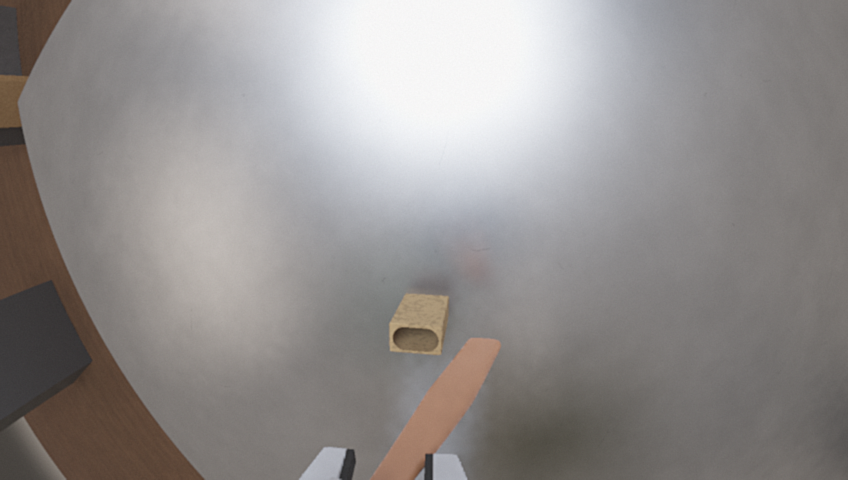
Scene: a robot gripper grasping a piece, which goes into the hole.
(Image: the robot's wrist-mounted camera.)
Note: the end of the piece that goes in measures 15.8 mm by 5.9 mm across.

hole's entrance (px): (415, 339)
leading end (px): (485, 342)
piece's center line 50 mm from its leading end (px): (456, 386)
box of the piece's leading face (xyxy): [475, 338, 495, 345]
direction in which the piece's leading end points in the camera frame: [0.34, -0.08, 0.94]
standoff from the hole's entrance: 2.7 mm
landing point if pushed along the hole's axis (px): (485, 339)

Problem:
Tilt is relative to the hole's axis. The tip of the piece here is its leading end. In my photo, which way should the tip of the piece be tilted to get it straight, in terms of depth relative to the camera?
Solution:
Toward the camera

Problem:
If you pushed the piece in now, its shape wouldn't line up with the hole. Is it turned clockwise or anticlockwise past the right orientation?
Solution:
It's turned anticlockwise past it.

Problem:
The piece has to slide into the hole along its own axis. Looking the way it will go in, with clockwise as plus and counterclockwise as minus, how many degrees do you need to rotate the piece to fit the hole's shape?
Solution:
+4°

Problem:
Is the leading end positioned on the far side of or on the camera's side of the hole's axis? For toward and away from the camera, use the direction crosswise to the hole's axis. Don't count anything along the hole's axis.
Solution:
camera's side

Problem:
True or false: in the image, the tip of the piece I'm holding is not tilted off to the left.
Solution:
True

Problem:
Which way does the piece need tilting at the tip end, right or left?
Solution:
Left

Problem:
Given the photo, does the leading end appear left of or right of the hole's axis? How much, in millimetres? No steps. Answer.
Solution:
right, 33.2 mm

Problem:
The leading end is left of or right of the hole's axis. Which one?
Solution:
right
